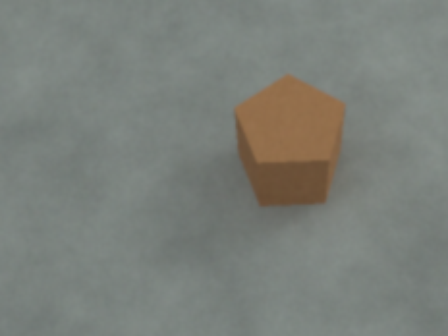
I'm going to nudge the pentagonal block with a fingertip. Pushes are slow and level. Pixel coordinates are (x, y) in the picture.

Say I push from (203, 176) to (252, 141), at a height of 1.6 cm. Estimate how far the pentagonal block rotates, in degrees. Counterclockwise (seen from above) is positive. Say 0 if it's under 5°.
-22
